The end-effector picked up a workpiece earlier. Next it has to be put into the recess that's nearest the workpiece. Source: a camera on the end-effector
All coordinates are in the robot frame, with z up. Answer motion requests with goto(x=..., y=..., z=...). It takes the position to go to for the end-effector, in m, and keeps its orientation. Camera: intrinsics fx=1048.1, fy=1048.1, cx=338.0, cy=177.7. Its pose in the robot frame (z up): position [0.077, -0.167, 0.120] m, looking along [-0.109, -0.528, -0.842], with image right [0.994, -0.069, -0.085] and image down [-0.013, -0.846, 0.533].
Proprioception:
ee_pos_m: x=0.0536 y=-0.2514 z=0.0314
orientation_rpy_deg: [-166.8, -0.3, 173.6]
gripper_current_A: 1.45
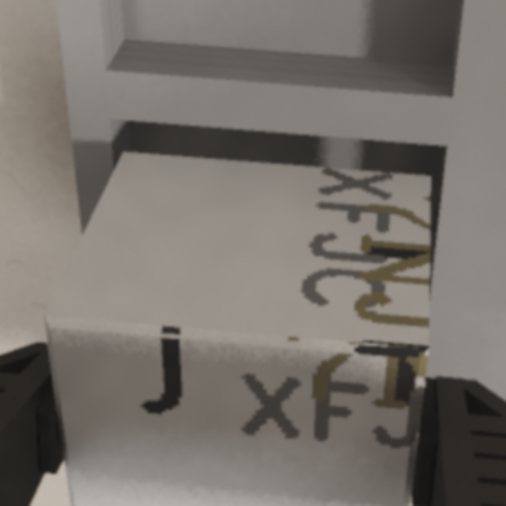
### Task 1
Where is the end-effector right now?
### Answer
x=0.0536 y=-0.2514 z=0.0314

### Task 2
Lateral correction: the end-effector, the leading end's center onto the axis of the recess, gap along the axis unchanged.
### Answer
goto(x=0.0535, y=-0.2503, z=0.0314)
